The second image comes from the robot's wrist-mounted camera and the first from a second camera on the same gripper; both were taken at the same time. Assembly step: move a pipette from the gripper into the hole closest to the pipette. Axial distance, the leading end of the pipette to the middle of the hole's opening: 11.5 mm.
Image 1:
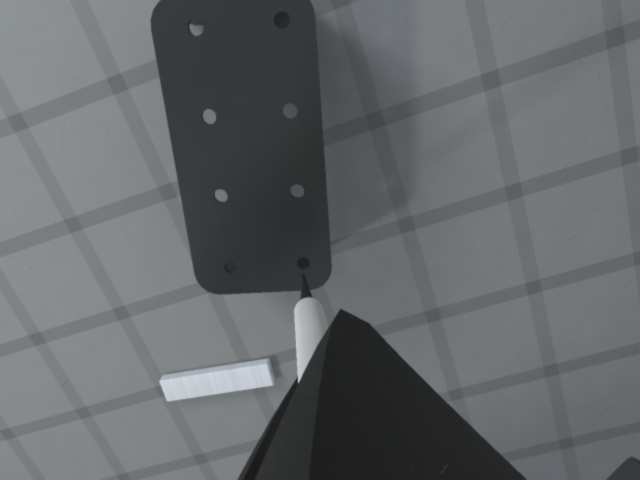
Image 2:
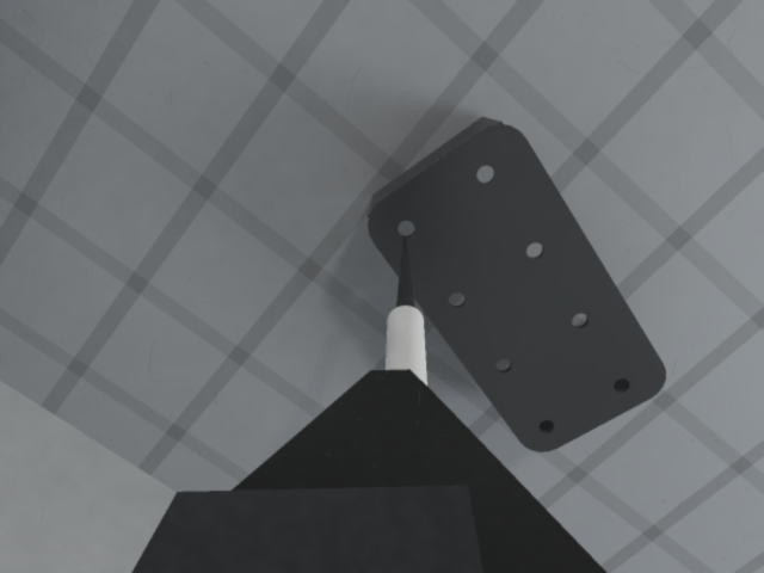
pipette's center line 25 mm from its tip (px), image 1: (305, 291)
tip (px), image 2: (404, 237)
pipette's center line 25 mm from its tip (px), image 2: (405, 275)
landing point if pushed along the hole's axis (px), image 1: (304, 263)
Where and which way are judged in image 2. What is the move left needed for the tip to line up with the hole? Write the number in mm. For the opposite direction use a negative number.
-0.6
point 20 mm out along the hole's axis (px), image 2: (406, 243)
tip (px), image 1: (302, 274)
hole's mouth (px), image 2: (406, 229)
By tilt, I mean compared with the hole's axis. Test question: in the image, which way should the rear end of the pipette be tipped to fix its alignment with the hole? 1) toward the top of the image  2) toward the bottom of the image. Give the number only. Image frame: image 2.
1
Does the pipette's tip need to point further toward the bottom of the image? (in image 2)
Yes
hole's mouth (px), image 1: (303, 263)
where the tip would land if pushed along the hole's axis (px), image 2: (404, 229)
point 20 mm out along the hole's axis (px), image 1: (300, 282)
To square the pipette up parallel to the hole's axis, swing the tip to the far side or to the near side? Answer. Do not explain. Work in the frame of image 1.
near side
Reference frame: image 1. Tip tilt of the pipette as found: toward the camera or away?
As found, the tip is tilted 11° away from the camera.
